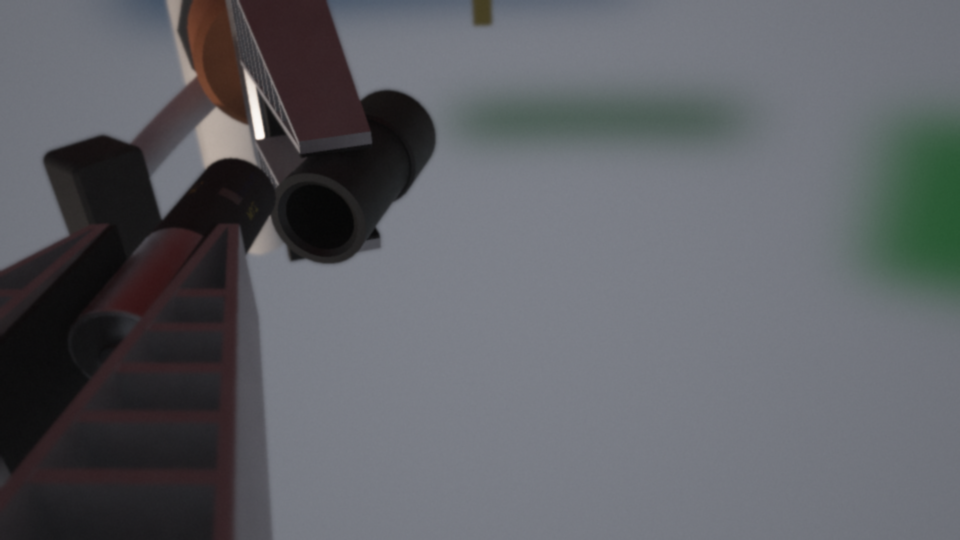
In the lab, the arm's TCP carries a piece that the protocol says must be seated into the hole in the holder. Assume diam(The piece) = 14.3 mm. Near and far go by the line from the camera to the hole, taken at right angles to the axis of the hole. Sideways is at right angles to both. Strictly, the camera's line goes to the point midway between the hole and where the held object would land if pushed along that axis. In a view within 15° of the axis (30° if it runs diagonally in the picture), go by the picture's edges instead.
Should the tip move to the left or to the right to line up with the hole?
Right
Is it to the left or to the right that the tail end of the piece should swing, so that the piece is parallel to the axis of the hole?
Left
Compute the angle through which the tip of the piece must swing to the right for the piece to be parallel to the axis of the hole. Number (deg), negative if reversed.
7
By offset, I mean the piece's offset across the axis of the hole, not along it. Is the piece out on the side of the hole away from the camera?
No
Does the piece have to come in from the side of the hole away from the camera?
No
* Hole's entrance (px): (317, 220)
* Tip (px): (238, 191)
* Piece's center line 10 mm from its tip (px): (221, 215)
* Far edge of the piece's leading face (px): (217, 215)
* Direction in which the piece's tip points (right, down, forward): [0.02, -0.52, 0.85]
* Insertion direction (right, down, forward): [0.21, -0.51, 0.84]
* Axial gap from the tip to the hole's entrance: 22.0 mm
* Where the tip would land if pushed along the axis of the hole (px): (288, 149)
